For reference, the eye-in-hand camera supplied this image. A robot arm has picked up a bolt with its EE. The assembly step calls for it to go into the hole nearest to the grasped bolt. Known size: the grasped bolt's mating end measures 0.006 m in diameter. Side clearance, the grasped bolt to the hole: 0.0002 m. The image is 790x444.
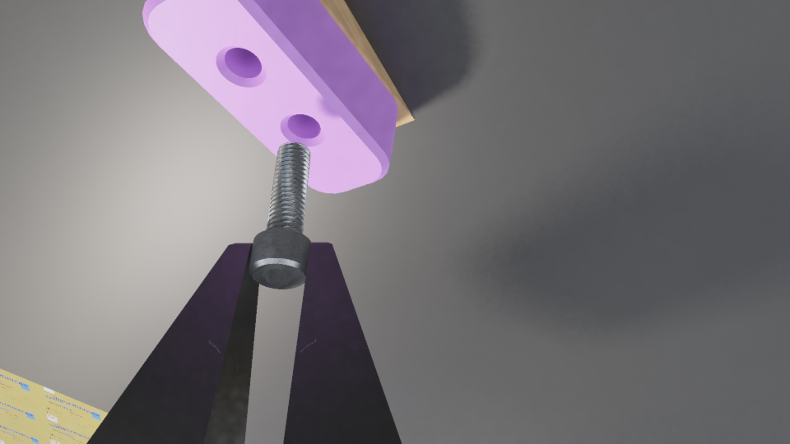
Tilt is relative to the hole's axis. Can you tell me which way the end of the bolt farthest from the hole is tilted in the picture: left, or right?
Right
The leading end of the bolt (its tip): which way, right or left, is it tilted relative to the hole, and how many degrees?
Left, 7°
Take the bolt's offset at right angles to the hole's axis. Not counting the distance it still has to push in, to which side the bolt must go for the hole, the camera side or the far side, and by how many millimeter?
To the far side, 1.6 mm.
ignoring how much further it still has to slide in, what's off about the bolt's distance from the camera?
it's too close
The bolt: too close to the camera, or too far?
Too close
